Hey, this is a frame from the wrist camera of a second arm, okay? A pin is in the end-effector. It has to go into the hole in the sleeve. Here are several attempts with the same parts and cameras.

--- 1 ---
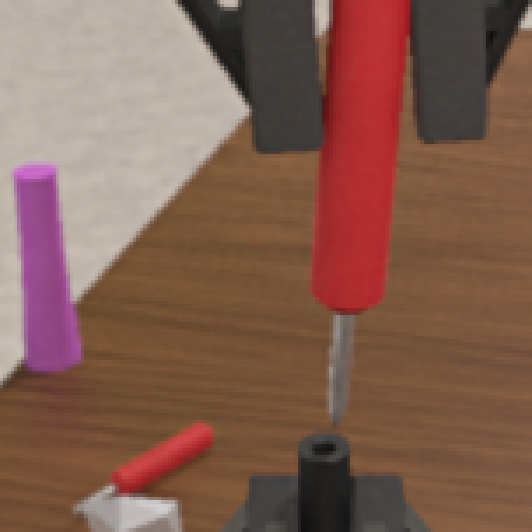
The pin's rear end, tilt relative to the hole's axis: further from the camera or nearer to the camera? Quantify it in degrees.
0°

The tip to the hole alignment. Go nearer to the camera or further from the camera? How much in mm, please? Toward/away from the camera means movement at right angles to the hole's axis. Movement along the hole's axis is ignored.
nearer, 2.6 mm

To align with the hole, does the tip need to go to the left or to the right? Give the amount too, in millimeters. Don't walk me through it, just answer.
left, 1.5 mm

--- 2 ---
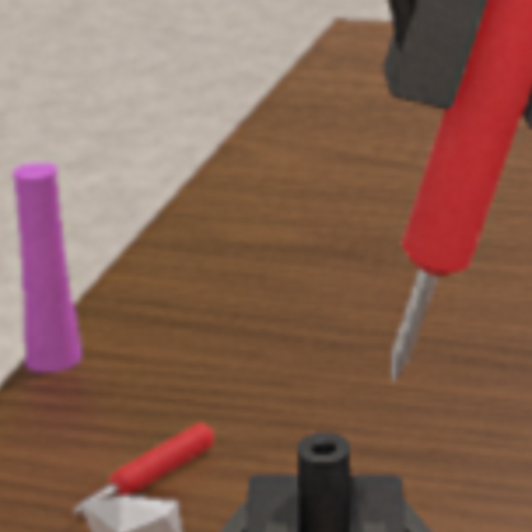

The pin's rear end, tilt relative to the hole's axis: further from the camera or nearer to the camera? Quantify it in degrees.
nearer, 1°

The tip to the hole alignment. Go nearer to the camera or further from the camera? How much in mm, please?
nearer, 12.7 mm

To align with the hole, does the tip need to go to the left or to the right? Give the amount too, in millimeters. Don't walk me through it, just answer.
left, 9.1 mm

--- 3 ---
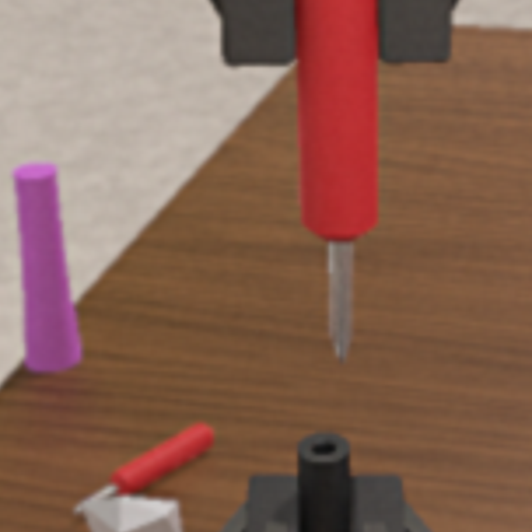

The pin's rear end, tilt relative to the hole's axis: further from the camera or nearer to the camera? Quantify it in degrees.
nearer, 1°

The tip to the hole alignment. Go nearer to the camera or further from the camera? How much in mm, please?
nearer, 1.3 mm

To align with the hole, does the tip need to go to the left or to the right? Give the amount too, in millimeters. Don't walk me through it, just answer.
left, 2.5 mm

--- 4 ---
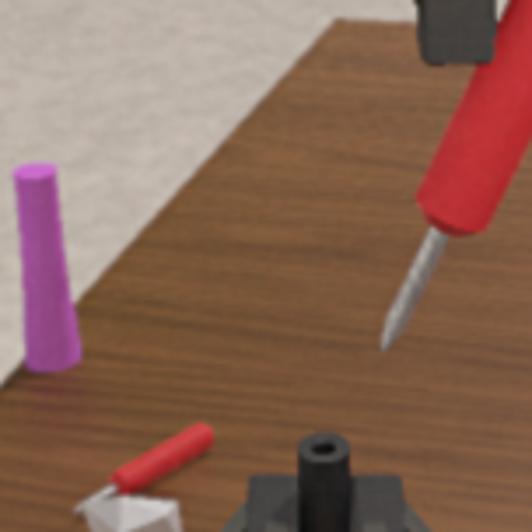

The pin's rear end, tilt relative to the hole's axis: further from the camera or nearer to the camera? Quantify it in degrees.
further, 3°

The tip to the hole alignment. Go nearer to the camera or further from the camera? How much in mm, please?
further, 3.3 mm

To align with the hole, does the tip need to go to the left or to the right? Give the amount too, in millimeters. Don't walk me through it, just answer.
left, 7.3 mm

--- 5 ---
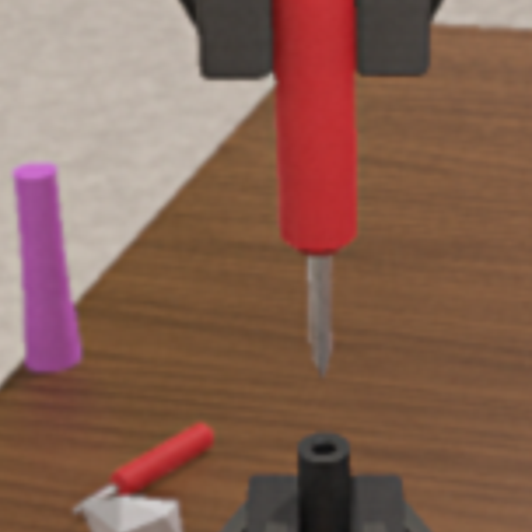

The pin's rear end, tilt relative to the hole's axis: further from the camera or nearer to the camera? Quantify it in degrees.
0°

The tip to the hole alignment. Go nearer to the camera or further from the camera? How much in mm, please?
0.0 mm

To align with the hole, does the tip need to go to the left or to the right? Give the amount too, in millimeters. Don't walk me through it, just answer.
0.0 mm

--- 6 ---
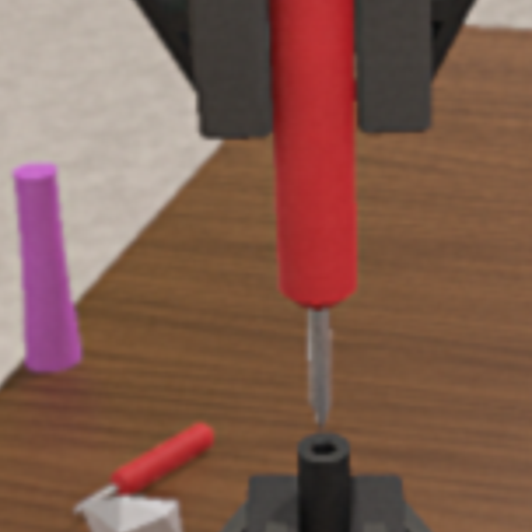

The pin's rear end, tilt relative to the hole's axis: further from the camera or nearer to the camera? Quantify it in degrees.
0°

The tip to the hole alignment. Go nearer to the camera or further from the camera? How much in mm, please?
further, 3.7 mm

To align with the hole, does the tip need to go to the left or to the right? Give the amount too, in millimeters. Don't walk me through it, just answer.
right, 0.2 mm

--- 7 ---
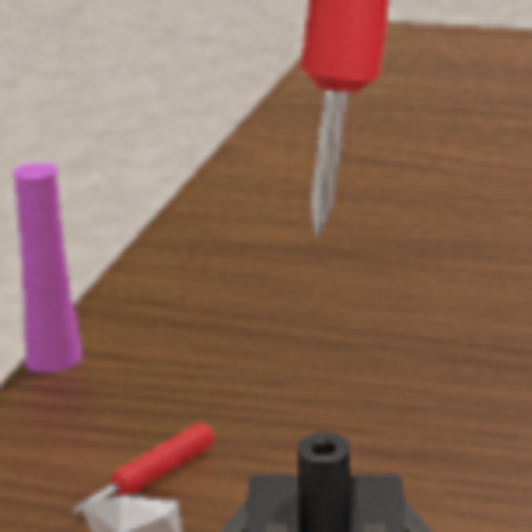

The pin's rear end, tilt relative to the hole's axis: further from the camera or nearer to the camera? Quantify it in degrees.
further, 9°

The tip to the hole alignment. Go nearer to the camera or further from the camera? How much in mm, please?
further, 1.4 mm

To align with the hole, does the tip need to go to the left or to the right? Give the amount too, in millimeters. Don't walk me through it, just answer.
right, 0.1 mm

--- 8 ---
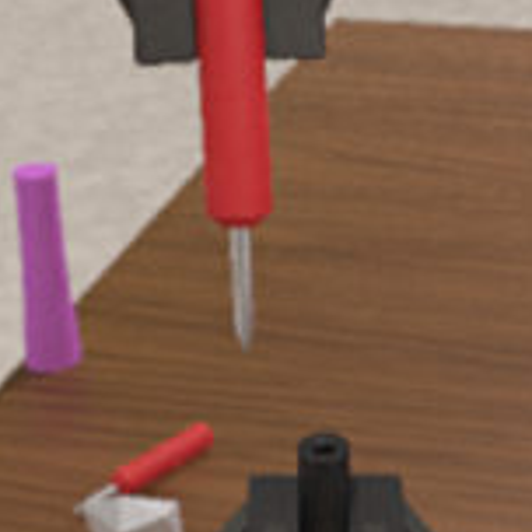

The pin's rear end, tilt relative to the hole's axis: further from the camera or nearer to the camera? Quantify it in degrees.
further, 14°

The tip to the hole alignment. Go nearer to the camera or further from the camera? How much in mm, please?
nearer, 20.0 mm

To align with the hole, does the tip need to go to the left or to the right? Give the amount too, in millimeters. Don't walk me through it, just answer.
right, 9.7 mm
